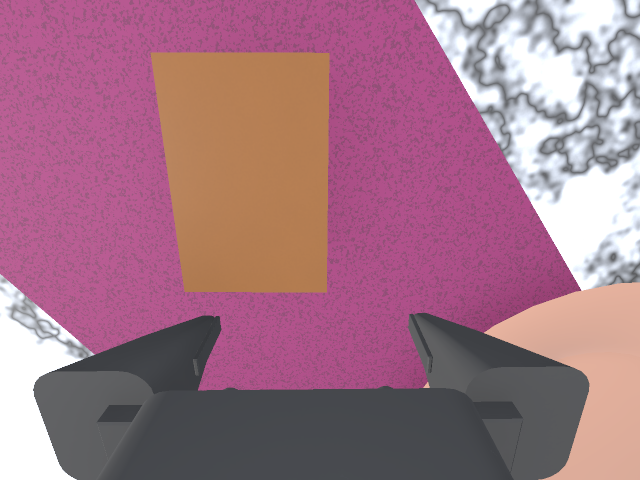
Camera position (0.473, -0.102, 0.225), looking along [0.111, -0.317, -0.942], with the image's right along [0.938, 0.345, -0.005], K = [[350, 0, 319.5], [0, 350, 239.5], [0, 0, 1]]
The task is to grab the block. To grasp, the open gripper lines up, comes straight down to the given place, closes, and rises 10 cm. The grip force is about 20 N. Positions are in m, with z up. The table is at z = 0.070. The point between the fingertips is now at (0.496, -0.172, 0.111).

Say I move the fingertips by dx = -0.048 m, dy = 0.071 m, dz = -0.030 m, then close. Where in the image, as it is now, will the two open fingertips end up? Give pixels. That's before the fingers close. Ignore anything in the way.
(166, 89) and (353, 86)

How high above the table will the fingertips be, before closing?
0.011 m

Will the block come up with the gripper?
Yes

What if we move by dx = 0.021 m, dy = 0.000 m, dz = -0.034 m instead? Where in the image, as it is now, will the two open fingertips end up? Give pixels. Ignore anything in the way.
(282, 296) and (432, 294)

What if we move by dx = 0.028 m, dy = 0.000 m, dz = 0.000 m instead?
(289, 344) and (473, 342)
